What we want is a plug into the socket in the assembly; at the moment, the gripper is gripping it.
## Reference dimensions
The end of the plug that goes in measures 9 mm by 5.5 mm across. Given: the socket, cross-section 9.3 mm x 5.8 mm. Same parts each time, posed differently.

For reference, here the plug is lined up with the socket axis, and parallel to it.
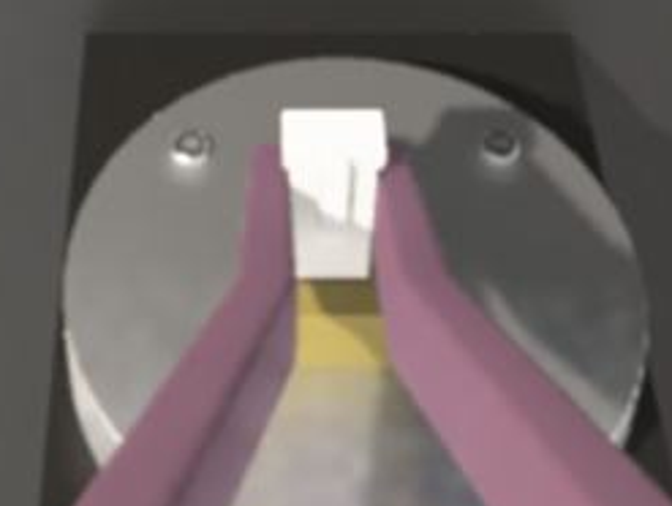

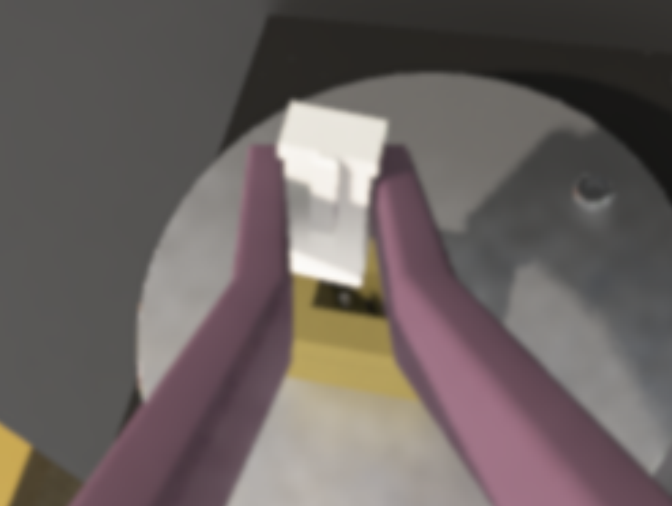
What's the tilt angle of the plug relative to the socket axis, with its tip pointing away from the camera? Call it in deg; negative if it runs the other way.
-1

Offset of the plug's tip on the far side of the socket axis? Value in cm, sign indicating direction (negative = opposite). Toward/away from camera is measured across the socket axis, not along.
-0.08
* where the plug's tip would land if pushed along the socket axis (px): [340, 302]
